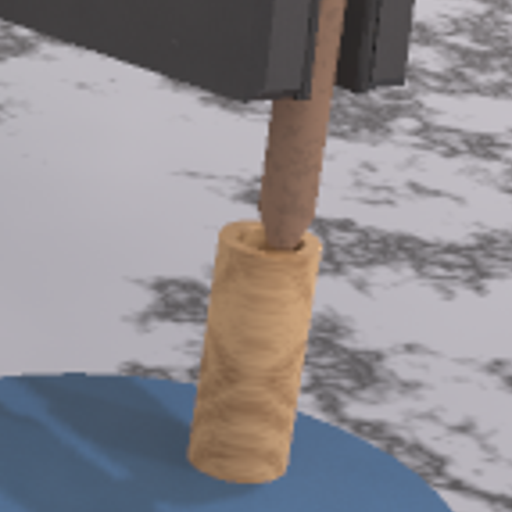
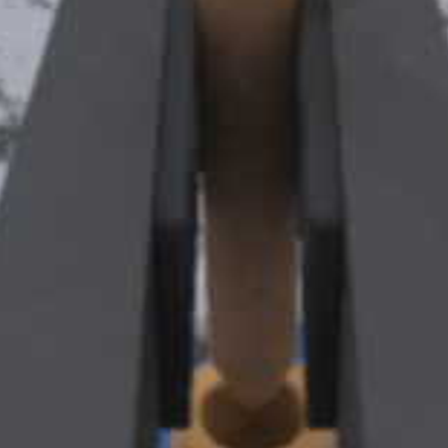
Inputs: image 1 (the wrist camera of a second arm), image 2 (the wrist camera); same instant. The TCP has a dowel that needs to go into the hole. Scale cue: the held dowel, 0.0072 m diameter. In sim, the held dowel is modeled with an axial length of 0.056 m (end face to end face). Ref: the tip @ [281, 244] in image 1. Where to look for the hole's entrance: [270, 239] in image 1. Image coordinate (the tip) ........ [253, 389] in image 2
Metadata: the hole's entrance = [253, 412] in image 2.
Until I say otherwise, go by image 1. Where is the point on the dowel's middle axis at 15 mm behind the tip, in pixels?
[297, 130]
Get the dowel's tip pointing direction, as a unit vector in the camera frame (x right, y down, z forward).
[-0.14, 0.92, 0.35]
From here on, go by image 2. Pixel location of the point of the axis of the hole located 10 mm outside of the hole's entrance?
[253, 312]
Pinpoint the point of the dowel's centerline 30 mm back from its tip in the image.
[248, 80]
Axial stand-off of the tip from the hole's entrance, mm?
0 mm
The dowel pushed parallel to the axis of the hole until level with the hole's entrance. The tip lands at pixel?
[253, 391]
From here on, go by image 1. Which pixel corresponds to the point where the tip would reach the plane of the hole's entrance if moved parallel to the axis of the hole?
[281, 246]
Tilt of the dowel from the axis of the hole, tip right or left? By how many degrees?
Right, 1°
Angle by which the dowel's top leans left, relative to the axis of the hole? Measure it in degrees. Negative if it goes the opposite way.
+1
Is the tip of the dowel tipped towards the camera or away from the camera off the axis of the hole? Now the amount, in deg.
Towards, 2°
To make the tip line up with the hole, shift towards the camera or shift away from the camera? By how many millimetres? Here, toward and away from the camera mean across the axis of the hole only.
Away, 2 mm
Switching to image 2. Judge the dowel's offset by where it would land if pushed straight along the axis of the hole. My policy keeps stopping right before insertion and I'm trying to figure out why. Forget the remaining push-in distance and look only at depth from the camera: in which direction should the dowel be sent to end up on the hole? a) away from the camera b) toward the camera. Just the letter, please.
b
